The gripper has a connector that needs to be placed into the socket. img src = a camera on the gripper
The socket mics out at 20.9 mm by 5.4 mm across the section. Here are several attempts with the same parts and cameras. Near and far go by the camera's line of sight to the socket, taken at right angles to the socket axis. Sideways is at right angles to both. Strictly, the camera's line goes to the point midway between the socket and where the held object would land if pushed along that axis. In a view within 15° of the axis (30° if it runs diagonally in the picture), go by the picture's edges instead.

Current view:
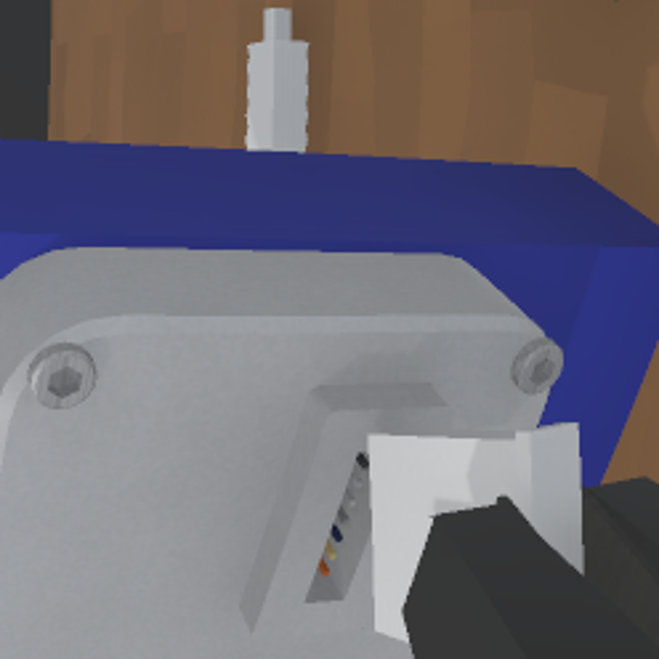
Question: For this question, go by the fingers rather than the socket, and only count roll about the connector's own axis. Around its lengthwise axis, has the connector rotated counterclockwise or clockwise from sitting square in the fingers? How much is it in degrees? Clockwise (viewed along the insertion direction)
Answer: counterclockwise, 1°

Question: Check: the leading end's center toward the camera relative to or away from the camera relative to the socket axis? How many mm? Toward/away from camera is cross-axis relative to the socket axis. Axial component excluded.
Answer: toward, 3.4 mm

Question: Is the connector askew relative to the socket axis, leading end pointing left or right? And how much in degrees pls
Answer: left, 21°
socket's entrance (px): [351, 530]
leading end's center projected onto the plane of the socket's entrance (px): [366, 493]
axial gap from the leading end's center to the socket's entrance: 6.2 mm

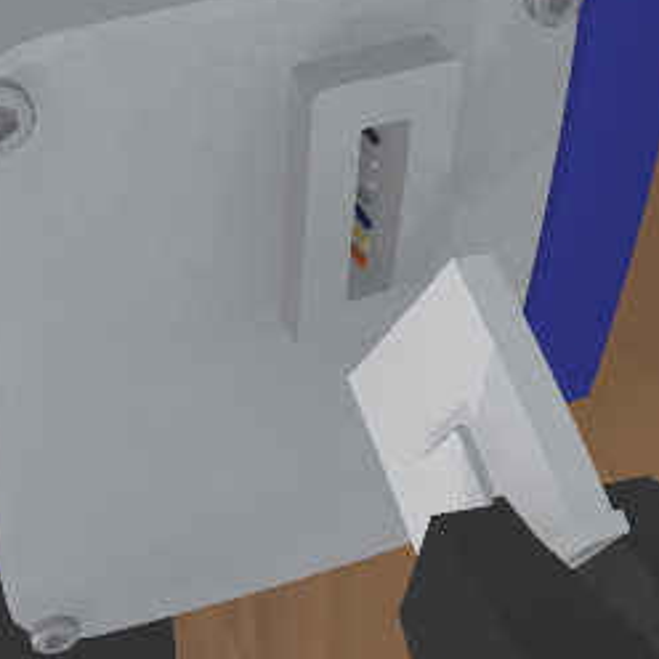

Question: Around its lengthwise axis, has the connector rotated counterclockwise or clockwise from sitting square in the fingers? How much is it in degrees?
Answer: clockwise, 6°

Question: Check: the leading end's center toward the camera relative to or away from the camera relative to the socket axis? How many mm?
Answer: away, 4.6 mm

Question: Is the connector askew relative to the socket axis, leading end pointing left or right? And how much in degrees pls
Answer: right, 10°
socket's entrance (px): [377, 214]
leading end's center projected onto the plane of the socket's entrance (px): [373, 257]
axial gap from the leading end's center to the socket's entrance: 9.1 mm
